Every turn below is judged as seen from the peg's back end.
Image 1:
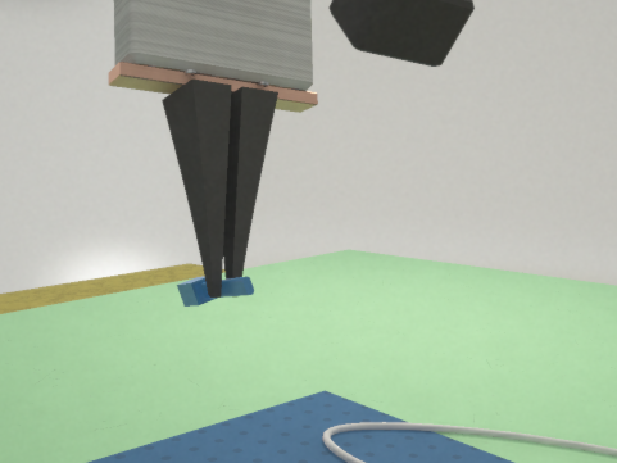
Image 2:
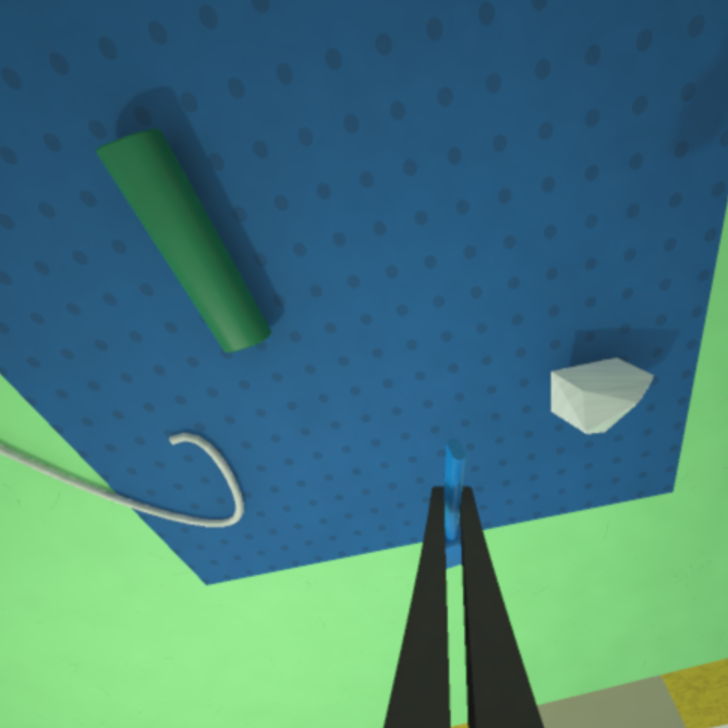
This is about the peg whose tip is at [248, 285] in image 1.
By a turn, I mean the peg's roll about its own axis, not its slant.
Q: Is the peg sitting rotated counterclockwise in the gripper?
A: no

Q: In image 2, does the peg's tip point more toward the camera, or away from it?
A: toward

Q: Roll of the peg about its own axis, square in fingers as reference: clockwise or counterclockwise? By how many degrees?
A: clockwise, 19°
